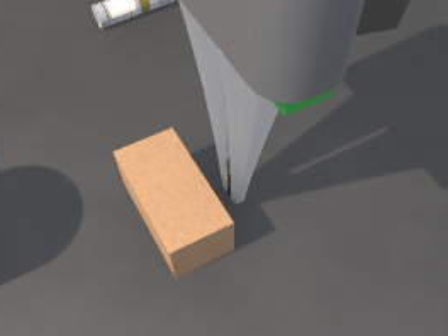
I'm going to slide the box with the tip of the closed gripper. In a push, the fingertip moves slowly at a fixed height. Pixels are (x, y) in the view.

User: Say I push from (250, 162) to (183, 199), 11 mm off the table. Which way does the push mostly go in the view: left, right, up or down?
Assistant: left

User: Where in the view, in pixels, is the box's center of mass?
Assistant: (173, 201)

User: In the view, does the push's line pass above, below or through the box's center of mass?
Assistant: Through it

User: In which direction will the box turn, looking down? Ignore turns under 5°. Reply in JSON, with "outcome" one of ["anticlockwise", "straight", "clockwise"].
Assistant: {"outcome": "straight"}
